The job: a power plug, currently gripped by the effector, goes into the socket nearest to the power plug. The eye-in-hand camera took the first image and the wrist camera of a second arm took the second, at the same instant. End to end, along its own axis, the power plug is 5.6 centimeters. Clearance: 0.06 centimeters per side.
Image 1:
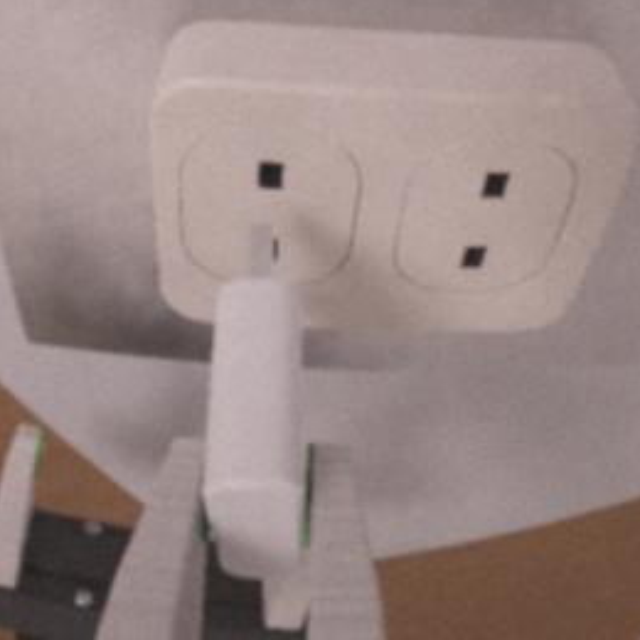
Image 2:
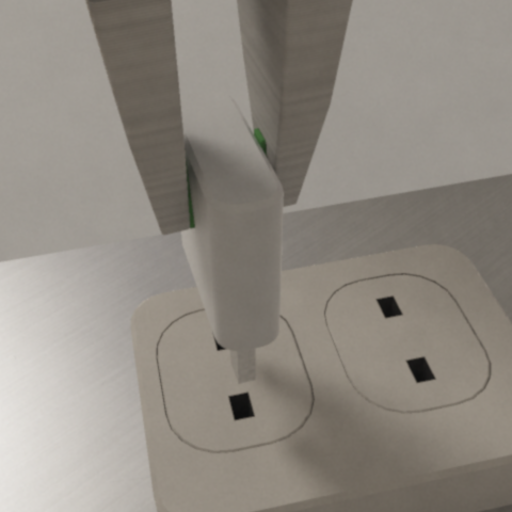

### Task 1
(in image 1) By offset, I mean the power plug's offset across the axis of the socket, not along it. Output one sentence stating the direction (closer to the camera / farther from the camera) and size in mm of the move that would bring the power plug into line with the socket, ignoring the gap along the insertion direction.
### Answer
Move it 2 mm closer to the camera.

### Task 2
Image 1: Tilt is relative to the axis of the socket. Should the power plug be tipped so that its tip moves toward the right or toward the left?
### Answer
Its tip should move toward the right.

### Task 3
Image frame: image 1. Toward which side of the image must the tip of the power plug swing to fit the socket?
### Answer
Right

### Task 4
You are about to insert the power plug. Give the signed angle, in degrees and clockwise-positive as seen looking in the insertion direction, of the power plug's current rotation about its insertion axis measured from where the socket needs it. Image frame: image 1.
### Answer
-4.1°

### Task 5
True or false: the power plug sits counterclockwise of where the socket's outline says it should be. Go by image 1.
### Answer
True.

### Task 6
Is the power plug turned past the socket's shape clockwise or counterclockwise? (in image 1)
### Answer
counterclockwise
